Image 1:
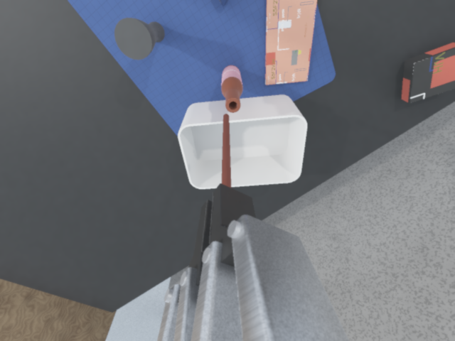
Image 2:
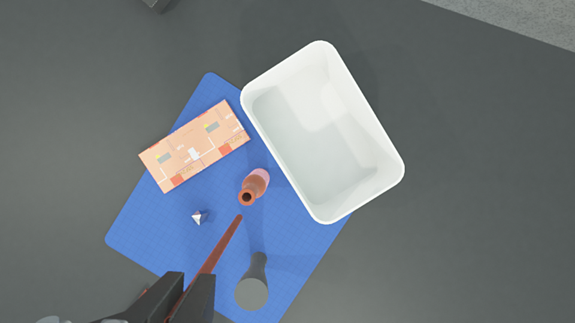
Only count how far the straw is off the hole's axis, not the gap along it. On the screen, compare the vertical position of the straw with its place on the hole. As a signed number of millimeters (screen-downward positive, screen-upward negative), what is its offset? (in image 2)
+7.8 mm
